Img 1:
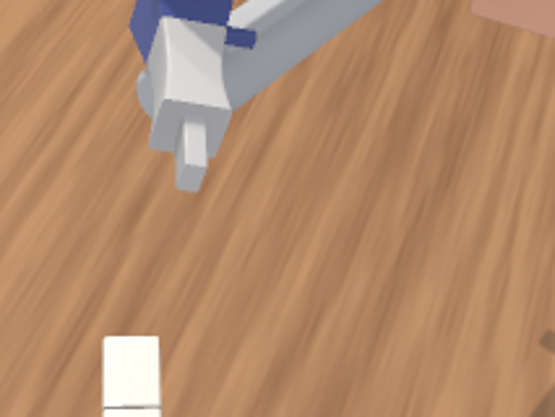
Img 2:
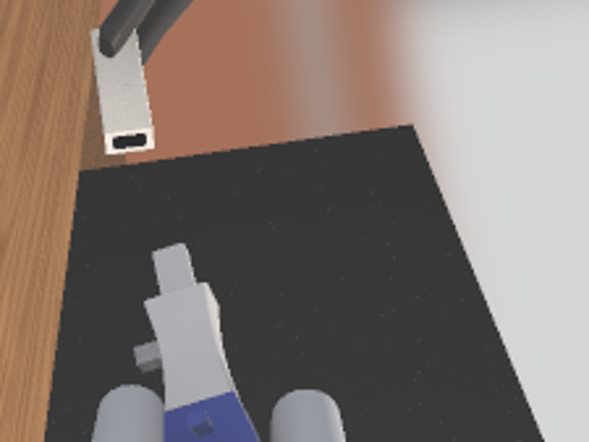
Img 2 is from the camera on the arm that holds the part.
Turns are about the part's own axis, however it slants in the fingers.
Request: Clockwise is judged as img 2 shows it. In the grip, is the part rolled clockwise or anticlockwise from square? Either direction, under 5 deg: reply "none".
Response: anticlockwise
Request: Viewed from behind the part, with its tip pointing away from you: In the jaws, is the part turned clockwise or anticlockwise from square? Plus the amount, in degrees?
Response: 13 deg anticlockwise
